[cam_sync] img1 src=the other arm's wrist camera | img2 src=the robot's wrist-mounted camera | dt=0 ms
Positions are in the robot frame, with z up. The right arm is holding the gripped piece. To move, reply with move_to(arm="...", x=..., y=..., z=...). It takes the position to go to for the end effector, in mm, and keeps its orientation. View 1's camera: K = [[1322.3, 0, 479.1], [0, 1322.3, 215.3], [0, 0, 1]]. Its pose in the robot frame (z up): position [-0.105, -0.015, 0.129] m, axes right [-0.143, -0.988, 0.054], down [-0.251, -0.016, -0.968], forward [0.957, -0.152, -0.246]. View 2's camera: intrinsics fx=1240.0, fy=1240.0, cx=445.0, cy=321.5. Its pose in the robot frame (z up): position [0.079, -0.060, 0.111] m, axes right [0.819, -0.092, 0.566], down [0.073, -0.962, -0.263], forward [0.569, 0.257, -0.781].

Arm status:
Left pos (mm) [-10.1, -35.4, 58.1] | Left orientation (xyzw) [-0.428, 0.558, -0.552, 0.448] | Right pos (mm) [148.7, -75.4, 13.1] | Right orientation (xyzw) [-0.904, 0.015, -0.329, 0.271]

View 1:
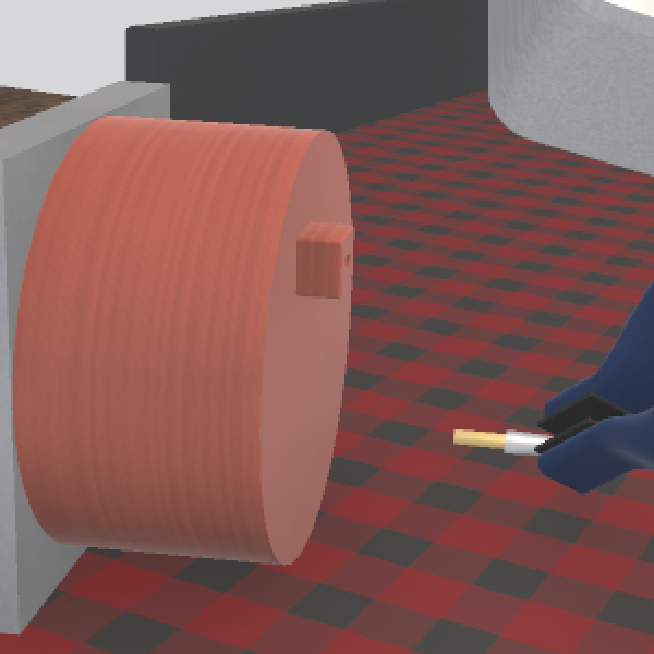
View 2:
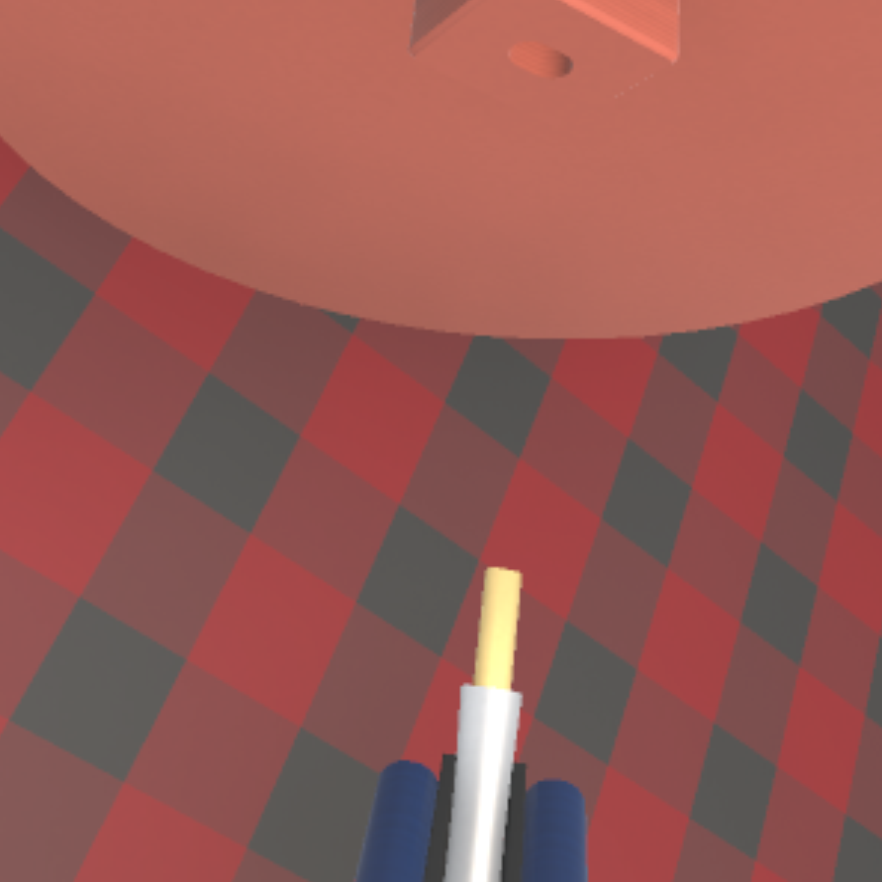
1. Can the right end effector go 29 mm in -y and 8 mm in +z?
move_to(arm="right", x=148.7, y=-104.4, z=21.1)
